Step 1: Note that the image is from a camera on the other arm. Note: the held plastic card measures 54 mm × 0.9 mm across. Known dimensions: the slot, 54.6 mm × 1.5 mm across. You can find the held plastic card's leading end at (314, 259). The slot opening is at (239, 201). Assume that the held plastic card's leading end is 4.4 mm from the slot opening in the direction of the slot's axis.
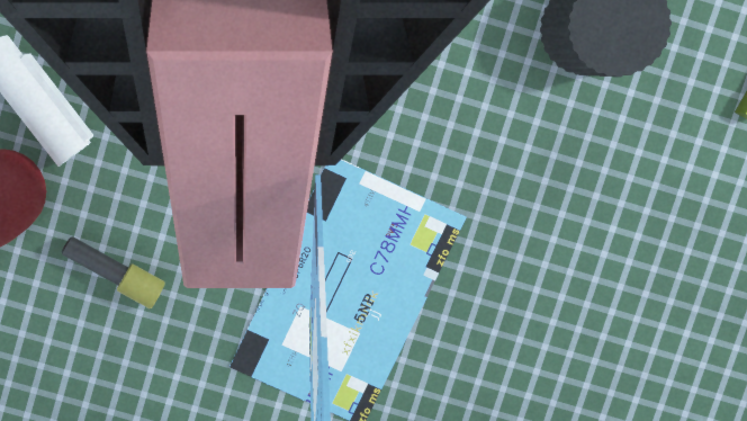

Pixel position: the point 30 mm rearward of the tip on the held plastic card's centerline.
(318, 403)
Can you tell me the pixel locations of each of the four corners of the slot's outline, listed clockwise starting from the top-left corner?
(235, 119), (244, 119), (243, 261), (236, 261)
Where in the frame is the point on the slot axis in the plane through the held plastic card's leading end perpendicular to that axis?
(239, 222)
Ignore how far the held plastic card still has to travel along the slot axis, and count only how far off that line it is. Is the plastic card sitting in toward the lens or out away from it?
out
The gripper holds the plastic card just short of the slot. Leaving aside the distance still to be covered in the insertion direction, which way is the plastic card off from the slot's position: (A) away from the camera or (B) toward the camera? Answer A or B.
A
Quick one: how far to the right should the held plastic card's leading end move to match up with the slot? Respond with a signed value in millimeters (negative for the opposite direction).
-14.4
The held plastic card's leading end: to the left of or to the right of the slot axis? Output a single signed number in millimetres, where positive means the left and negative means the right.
-14.4
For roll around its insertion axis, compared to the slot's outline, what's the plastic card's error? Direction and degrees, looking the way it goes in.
Counterclockwise 3°
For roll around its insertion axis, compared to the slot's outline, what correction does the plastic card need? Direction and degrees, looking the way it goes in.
Clockwise 3°
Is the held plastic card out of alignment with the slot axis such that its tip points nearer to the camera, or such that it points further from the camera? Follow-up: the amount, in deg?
Further, 8 degrees
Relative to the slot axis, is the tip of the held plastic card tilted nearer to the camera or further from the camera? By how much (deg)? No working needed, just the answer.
Further, 8 degrees
